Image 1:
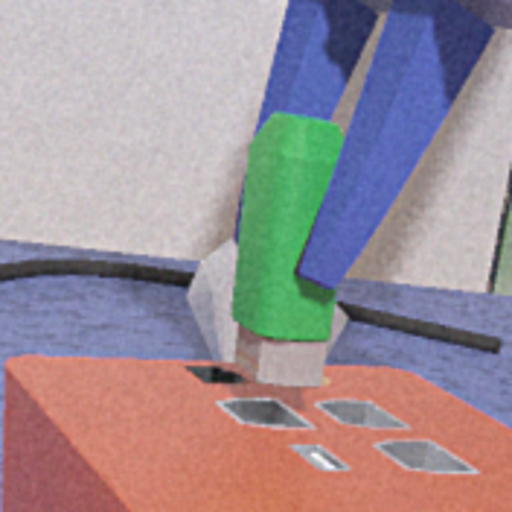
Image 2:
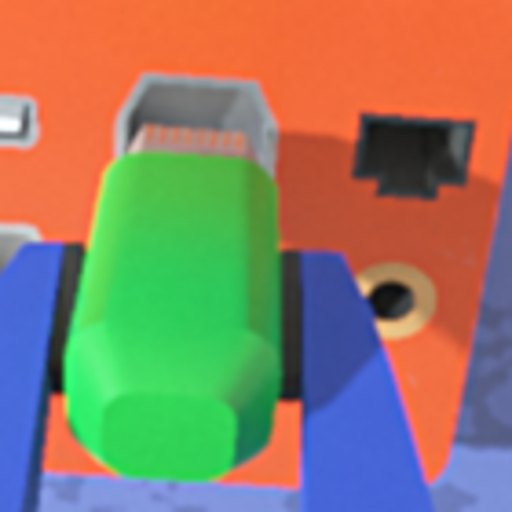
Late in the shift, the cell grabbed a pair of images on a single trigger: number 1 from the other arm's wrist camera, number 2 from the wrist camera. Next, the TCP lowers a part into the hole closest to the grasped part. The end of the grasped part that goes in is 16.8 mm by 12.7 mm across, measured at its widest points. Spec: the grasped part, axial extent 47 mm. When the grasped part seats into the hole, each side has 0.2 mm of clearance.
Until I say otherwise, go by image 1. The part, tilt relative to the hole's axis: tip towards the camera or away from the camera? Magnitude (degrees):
0 degrees
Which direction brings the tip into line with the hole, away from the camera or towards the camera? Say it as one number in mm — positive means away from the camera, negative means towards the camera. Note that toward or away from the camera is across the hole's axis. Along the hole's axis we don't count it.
-0.6
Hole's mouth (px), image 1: [262, 413]
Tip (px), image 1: [273, 374]
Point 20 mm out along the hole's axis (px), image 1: [274, 312]
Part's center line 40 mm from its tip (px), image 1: [301, 161]
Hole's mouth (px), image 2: [196, 134]
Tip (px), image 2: [192, 176]
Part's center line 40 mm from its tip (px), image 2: [172, 387]
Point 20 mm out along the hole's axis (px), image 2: [188, 218]
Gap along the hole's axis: 7.8 mm
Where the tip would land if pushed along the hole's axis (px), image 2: [195, 145]
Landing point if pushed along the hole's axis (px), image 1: [269, 413]
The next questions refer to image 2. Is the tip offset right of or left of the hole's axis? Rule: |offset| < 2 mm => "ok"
ok
